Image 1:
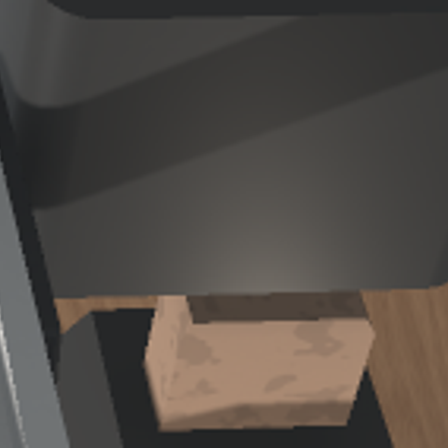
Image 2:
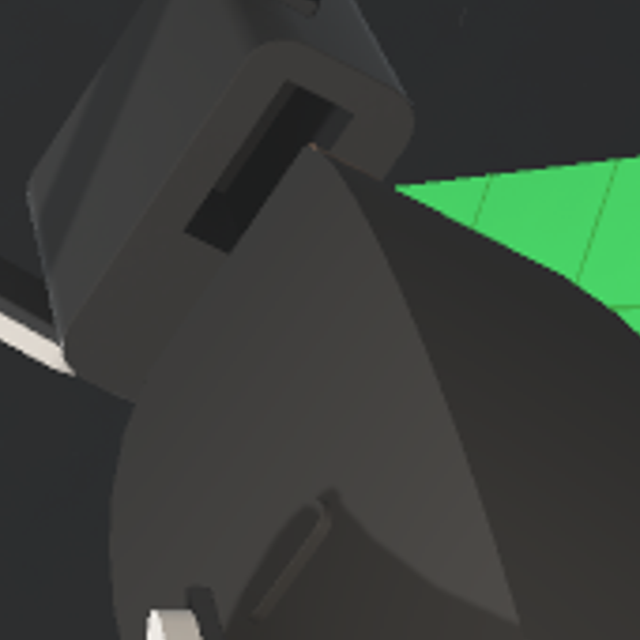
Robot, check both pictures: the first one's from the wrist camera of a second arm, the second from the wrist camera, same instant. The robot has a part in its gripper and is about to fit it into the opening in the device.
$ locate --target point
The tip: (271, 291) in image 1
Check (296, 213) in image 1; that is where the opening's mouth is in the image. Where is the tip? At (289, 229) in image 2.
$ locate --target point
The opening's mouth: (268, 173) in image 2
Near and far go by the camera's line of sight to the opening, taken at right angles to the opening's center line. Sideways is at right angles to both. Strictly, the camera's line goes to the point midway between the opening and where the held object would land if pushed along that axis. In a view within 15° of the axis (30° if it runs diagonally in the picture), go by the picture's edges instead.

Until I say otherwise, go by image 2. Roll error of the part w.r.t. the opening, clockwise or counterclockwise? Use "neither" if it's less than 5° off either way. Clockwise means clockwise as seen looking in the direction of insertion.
neither
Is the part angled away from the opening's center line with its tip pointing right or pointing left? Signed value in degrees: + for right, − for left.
0
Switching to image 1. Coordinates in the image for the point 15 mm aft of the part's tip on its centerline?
(244, 392)
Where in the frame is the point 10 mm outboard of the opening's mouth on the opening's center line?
(276, 285)
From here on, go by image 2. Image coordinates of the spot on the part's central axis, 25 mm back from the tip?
(345, 369)
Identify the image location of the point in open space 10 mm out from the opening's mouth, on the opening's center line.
(288, 222)
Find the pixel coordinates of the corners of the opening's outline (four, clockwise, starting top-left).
(286, 78), (355, 114), (250, 265), (182, 231)
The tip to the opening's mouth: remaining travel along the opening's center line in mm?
11.0 mm
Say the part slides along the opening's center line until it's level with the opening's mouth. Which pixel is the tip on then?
(267, 176)
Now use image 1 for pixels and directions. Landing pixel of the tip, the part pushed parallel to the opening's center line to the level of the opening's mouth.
(293, 212)
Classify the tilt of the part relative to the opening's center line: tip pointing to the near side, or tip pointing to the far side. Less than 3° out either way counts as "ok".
ok
